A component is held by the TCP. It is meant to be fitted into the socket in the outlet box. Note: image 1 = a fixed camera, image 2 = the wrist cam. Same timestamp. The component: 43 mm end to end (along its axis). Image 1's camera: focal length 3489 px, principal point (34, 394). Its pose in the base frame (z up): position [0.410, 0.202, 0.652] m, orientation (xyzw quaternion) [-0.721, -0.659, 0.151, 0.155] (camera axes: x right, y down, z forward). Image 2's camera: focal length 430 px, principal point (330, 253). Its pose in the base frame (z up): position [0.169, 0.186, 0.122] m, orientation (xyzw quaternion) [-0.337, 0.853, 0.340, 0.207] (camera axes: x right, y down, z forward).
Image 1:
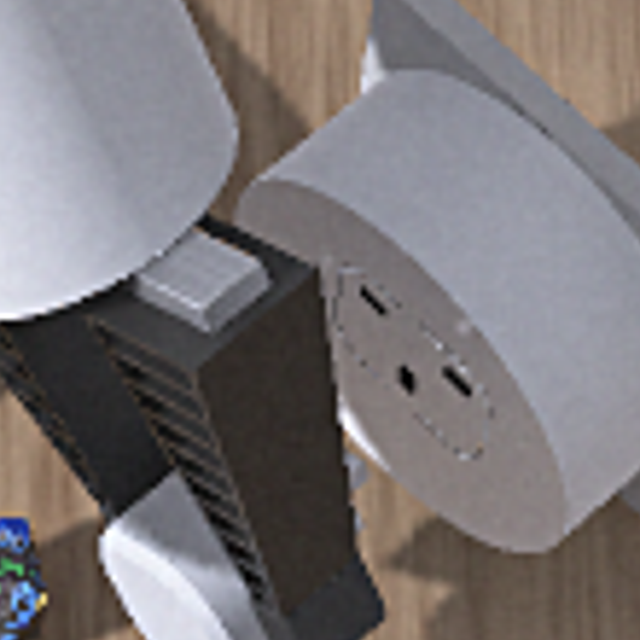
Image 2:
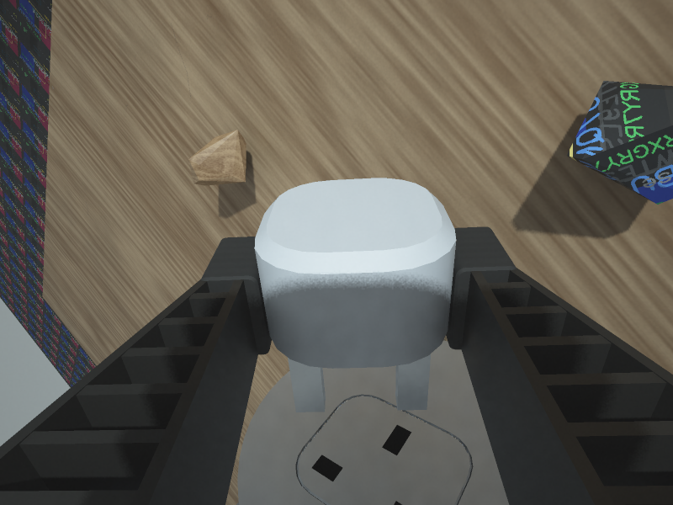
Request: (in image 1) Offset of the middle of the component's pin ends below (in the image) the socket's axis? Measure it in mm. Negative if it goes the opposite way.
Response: 7.7

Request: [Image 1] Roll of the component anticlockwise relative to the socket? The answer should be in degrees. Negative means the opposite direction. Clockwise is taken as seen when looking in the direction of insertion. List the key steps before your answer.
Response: Across its tip, its midline runs from (317, 433) to (359, 522)
Matched to the socket, that would run from (342, 453) to (334, 503)
So it's rolled about 34° anticlockwise
Answer: 34

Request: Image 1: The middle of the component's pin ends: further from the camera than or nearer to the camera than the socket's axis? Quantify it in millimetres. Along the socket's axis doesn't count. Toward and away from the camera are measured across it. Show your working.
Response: Image 1: tip at (338, 478), socket at (410, 363)
Image 2: tip at (359, 373), socket at (383, 461)
Let g be the gap along the axis, d the offset away from image 1's camera, and s the offset downward in image 1
s ≈ 7.7 mm
In image 1 it looks 23.8 mm out along the axis: 0.93 g + 0.36 d = 23.8
In image 2 it looks -5.7 mm across the axis (right is positive): 0.71 d - 0.7 s = -5.7
Solving: g = 25.8 mm, d = -0.4 mm
Answer: nearer, 0.4 mm
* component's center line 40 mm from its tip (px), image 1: (180, 614)
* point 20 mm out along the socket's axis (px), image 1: (333, 428)
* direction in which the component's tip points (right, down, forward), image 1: [0.75, -0.61, 0.27]
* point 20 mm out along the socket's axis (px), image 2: (383, 408)
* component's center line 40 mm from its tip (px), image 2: (353, 223)
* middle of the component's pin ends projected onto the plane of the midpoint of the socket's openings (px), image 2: (362, 441)
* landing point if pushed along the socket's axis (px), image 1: (437, 394)
